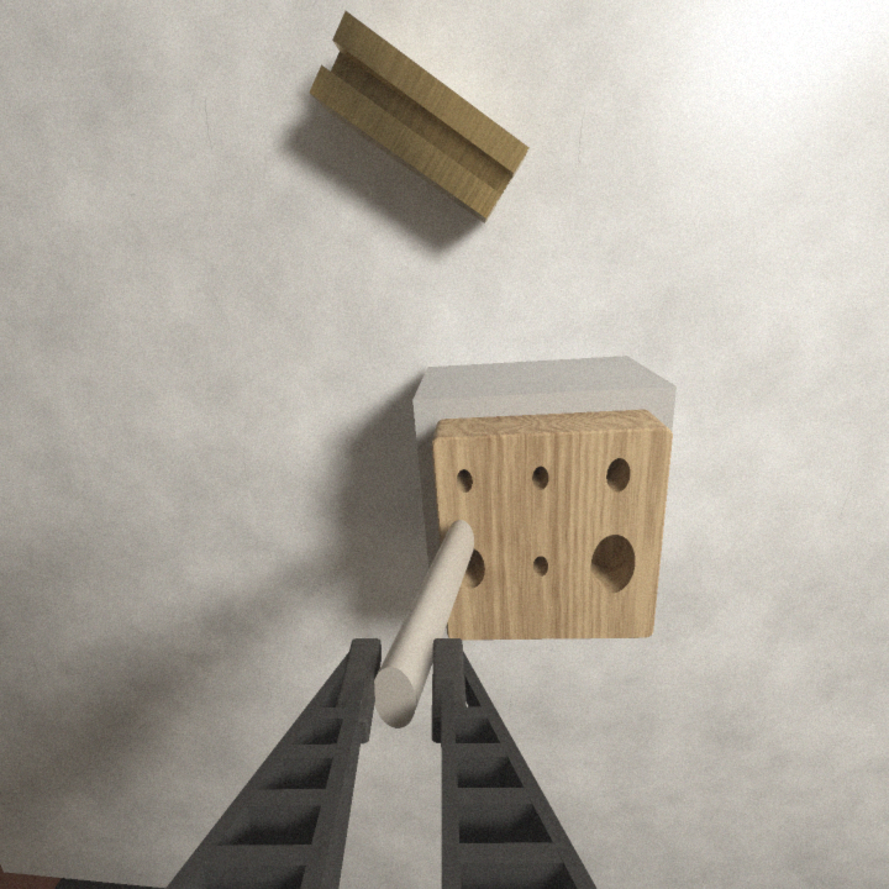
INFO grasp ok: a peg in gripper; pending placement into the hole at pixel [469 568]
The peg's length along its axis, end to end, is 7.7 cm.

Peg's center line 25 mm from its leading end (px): (445, 576)
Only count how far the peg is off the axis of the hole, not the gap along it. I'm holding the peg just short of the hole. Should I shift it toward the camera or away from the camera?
I should shift it away from the camera.
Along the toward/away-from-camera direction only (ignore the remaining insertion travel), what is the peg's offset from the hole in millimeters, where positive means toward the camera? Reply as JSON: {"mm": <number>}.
{"mm": 13}
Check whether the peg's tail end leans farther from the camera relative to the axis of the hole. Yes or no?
No
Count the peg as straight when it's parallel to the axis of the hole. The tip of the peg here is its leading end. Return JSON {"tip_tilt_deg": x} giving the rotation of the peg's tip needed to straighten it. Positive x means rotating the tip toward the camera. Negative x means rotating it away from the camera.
{"tip_tilt_deg": 3}
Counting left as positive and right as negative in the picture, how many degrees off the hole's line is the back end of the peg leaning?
10°
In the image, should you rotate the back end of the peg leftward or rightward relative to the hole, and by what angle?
Rightward, 10°
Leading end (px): (460, 540)
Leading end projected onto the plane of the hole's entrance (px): (460, 539)
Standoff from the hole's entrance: 1 mm
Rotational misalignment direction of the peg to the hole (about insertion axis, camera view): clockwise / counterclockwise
clockwise
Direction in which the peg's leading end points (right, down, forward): [0.23, -0.29, 0.93]
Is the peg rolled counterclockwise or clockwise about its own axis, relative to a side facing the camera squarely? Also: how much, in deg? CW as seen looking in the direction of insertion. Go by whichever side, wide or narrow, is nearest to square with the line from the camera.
19° counterclockwise
